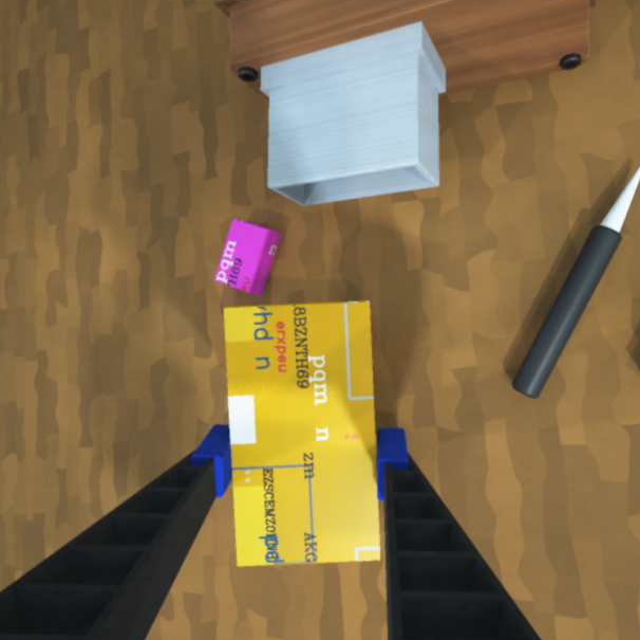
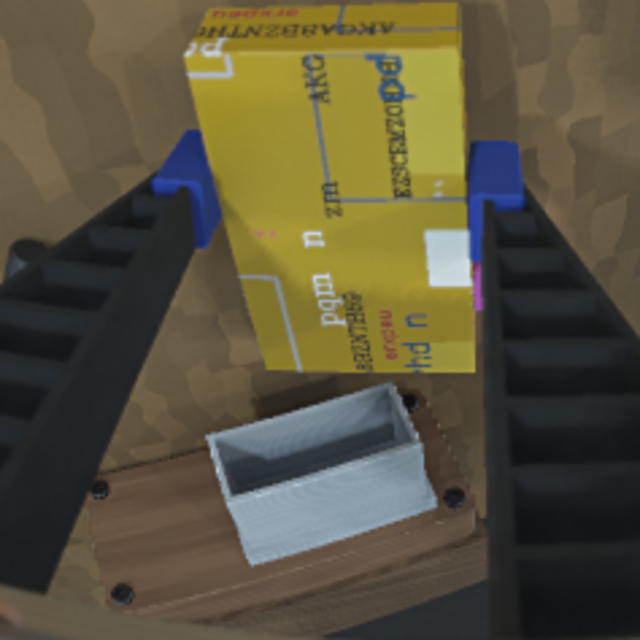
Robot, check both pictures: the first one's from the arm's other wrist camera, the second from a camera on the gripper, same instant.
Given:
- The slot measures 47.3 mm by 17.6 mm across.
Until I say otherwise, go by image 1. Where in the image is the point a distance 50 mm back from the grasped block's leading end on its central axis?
(307,454)

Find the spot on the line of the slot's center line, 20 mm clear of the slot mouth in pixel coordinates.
(352,248)

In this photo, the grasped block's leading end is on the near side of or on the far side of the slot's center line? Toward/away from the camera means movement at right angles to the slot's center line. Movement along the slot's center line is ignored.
Far side

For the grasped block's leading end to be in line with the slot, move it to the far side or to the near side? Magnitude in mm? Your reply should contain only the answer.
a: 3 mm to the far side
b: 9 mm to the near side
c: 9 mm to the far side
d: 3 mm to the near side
b

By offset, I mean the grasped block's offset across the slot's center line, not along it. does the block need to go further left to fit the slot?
no

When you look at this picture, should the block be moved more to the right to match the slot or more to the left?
right

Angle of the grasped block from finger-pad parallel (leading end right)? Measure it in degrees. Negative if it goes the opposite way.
-4

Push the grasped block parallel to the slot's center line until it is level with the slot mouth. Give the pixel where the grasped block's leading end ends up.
(301,194)

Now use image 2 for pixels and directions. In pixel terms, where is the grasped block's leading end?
(372,346)

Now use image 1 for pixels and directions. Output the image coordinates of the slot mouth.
(353,187)

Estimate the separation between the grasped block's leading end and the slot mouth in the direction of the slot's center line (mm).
37 mm

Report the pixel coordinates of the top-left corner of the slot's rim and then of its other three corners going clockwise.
(275,188), (414,165), (432,185), (304,204)

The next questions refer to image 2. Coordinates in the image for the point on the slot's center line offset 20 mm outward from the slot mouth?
(301,404)

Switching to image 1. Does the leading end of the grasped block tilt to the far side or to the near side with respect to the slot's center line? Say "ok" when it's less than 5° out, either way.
Near side

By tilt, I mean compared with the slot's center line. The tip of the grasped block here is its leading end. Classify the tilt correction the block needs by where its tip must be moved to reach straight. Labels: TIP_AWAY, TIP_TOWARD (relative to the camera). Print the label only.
TIP_AWAY

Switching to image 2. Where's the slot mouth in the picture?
(312,441)

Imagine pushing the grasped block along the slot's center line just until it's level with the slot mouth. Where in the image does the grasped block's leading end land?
(383,421)

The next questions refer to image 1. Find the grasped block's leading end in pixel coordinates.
(300,303)

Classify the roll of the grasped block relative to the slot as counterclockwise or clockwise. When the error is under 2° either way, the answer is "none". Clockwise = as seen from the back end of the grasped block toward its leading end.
Clockwise

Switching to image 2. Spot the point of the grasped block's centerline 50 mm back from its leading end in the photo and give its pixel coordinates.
(345,176)

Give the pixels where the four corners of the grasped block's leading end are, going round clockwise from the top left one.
(279,319), (473,320), (473,371), (269,369)

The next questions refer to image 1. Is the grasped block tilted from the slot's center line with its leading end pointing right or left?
Left

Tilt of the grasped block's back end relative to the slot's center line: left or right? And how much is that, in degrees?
Right, 3°

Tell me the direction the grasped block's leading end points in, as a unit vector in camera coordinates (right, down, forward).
[-0.04, -1.00, -0.04]
